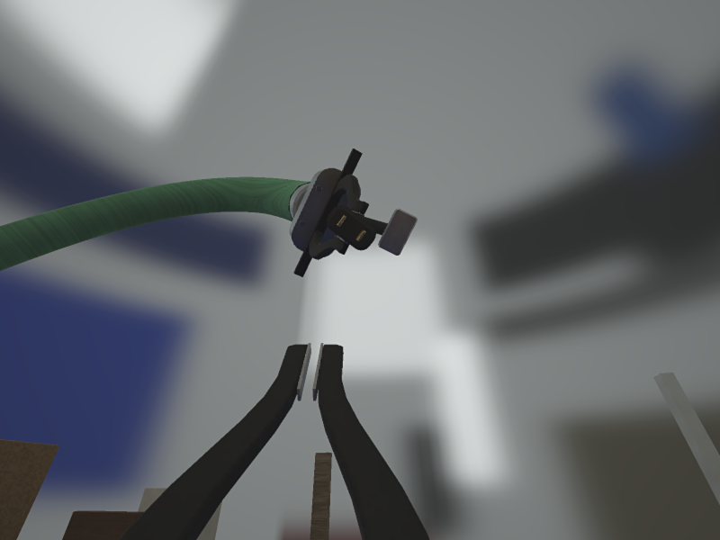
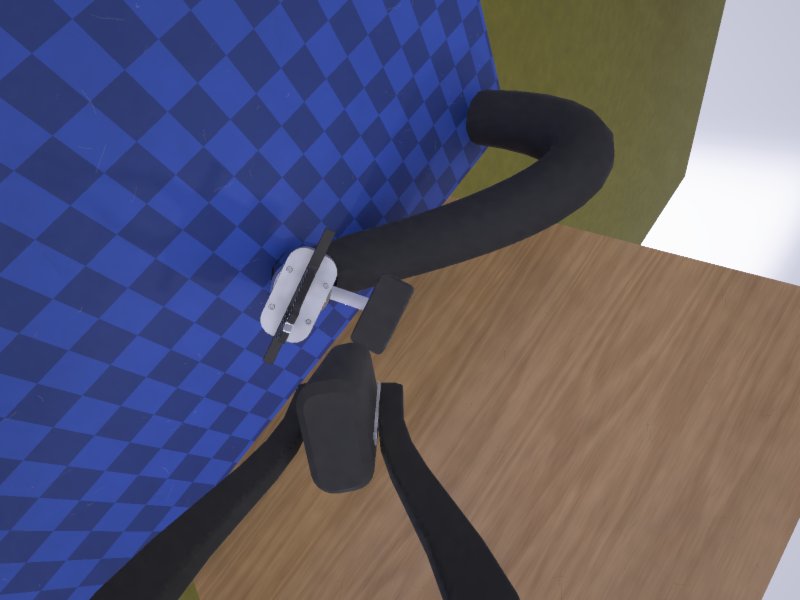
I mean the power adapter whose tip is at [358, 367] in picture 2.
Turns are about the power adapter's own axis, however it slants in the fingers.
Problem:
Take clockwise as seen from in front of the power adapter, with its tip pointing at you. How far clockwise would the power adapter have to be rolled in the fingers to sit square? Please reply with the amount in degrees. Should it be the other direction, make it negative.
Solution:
-11
